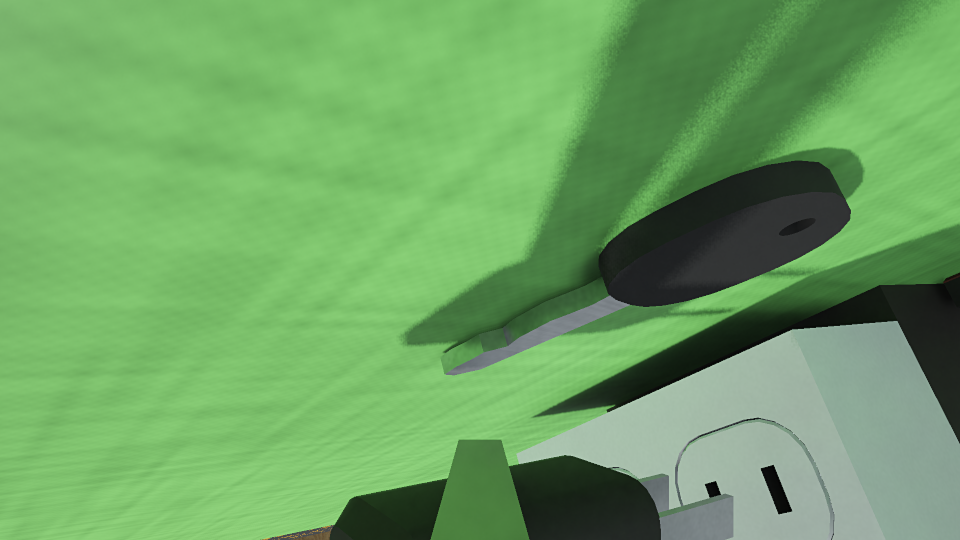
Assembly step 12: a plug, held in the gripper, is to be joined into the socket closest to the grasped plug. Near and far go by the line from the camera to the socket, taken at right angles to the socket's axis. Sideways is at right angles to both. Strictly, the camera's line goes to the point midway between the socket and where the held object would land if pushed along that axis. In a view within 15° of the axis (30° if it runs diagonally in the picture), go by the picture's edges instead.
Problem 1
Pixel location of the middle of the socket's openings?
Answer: x=745, y=496
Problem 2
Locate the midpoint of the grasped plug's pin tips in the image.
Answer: x=697, y=503
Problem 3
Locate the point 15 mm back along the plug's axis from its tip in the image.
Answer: x=632, y=521
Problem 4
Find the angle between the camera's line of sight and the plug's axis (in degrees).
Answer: 42
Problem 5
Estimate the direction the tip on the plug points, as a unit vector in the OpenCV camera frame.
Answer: [0.83, 0.00, 0.55]
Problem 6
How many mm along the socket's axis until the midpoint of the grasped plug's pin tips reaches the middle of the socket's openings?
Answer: 12.1 mm
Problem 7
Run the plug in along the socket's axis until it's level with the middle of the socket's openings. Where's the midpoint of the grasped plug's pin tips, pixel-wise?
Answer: x=743, y=489
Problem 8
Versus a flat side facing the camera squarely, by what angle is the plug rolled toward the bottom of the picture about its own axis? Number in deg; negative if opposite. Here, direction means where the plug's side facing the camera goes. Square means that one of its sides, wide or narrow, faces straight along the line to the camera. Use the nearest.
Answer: 28
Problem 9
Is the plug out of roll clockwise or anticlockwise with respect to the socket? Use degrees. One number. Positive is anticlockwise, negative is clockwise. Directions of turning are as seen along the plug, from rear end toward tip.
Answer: -26
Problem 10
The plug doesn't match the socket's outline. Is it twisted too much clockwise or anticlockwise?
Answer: clockwise
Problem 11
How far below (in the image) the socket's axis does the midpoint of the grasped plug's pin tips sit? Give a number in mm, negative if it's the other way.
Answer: -1.2
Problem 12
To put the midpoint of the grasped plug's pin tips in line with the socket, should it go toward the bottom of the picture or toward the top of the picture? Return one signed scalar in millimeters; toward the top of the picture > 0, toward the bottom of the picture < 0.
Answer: -1.2
